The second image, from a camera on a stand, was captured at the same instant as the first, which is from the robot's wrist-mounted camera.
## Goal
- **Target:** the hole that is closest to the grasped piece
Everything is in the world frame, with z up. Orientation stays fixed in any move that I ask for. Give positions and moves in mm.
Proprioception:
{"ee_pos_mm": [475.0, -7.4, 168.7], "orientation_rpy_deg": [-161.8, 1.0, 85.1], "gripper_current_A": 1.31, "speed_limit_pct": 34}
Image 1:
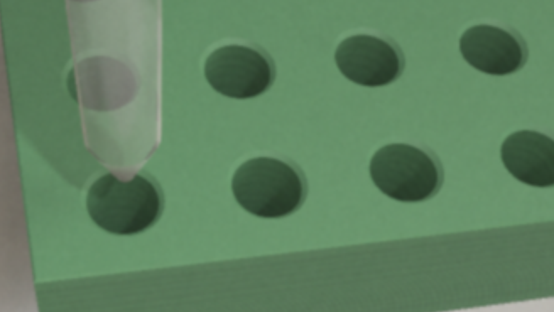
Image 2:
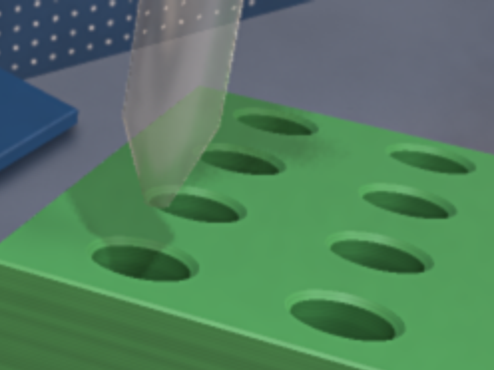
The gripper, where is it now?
[475.0, -7.4, 168.7]
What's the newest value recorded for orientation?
[-161.8, 1.0, 85.1]
